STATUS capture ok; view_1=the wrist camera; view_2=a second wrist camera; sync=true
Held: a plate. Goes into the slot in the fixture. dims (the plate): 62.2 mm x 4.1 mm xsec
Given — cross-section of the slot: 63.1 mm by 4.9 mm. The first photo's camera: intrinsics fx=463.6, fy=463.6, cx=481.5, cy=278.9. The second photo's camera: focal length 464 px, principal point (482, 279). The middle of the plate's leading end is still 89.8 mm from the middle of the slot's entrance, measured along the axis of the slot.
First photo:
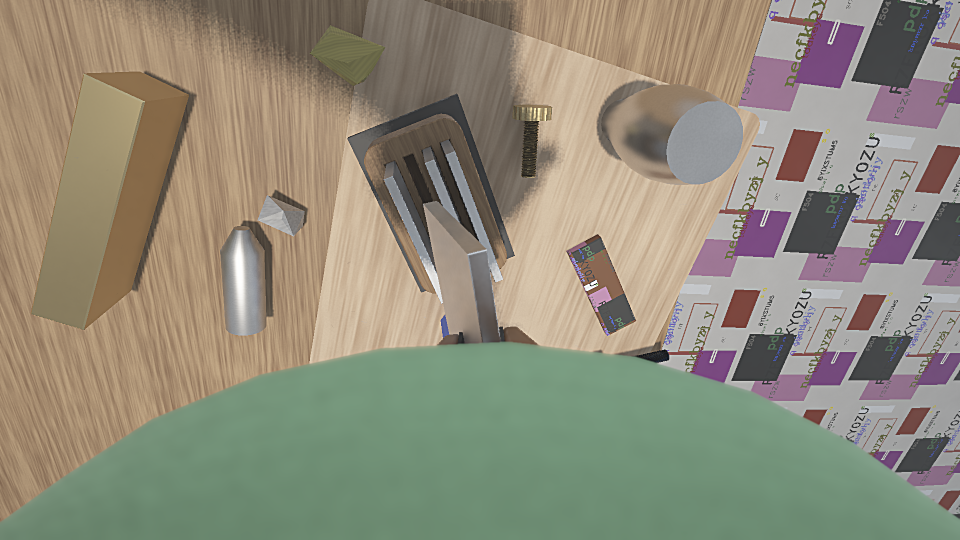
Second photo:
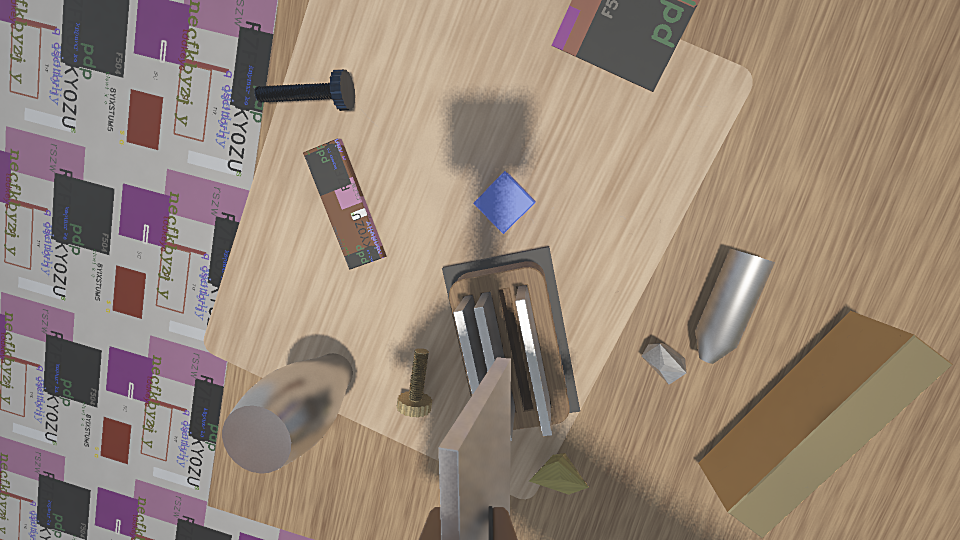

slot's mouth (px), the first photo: (434, 217)
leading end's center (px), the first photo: (448, 298)
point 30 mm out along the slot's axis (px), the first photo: (438, 237)
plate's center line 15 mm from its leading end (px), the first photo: (460, 318)
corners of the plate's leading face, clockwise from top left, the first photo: (422, 203), (436, 200), (469, 377), (458, 381)
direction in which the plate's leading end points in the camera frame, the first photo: [-0.30, -0.35, 0.89]
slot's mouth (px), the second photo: (516, 351)
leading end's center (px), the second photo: (503, 454)
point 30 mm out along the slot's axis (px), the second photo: (513, 374)
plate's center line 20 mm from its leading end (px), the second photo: (486, 497)
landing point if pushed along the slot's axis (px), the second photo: (516, 353)
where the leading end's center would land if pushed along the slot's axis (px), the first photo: (433, 214)
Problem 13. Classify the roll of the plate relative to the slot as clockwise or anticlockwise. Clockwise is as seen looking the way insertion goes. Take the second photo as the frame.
clockwise
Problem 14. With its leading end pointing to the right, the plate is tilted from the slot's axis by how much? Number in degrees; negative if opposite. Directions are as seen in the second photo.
9
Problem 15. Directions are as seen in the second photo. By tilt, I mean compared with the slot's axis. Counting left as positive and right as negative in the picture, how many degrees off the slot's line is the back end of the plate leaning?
9°
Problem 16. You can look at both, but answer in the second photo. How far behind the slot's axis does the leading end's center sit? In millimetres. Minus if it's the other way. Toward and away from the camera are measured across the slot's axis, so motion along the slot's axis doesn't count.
1.5
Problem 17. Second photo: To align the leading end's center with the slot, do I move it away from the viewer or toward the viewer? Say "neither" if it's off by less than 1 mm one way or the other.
toward
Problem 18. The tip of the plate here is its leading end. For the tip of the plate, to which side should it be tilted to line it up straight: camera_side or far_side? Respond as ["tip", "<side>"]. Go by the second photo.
["tip", "far_side"]
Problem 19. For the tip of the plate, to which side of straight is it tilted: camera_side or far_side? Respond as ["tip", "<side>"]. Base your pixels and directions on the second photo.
["tip", "camera_side"]
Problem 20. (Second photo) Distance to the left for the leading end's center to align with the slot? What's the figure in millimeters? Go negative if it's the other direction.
0.4
